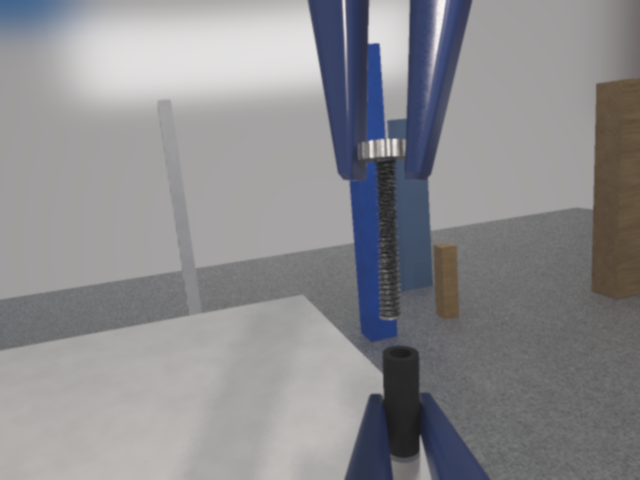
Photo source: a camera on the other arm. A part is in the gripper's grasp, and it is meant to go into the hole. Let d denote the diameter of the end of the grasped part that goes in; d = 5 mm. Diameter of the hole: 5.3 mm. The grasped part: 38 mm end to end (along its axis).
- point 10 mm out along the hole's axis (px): [399, 313]
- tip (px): [390, 317]
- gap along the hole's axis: 1.21 cm
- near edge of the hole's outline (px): [400, 357]
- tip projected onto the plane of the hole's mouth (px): [391, 369]
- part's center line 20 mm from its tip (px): [387, 226]
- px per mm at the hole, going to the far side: 1.8
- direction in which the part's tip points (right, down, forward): [0.04, 1.00, 0.05]
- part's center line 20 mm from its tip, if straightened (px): [388, 227]
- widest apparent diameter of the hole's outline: 22 px
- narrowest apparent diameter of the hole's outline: 9 px
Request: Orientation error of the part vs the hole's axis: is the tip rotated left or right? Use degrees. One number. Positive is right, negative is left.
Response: +1
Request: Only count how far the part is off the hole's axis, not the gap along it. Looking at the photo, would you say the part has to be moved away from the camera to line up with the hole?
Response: Yes
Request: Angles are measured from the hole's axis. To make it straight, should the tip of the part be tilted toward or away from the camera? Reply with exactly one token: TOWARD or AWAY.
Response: AWAY
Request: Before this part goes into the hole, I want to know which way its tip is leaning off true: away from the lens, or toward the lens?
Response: Toward the lens
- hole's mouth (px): [400, 353]
